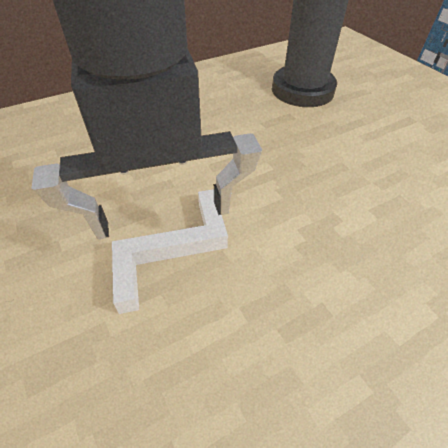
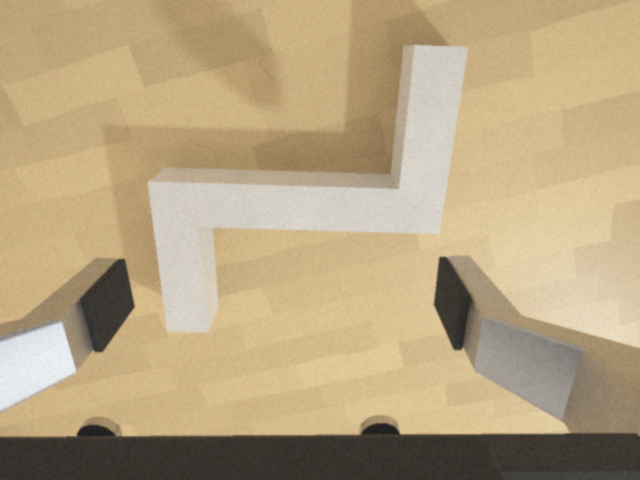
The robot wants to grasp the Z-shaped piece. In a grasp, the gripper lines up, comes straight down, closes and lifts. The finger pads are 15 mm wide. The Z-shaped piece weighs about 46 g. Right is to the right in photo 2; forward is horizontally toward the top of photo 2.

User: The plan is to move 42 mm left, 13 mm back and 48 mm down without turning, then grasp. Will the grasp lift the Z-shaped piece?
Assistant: Yes.
